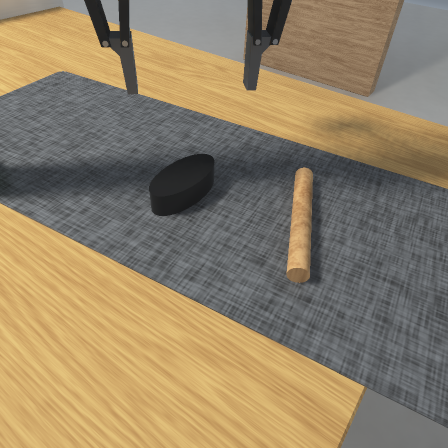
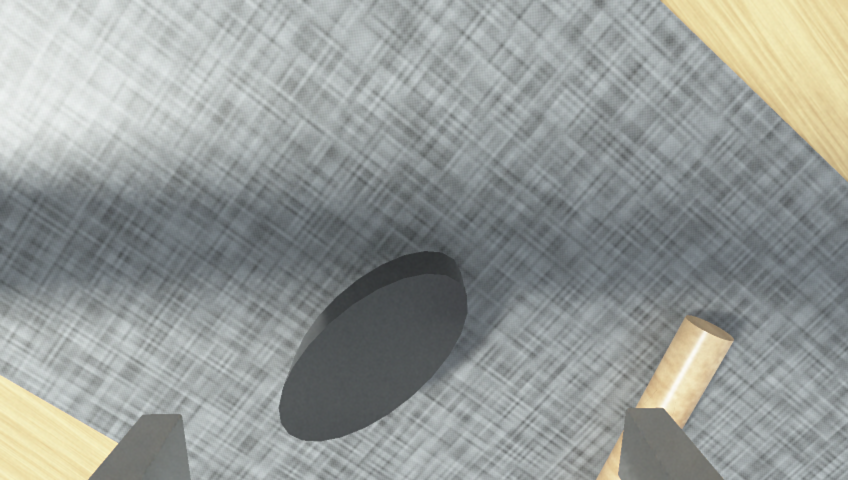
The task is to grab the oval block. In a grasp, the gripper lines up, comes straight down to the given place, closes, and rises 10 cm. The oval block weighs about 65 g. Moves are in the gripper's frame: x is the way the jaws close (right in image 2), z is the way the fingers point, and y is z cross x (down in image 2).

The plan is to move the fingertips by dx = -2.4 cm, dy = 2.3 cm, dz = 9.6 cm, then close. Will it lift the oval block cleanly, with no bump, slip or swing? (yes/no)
yes
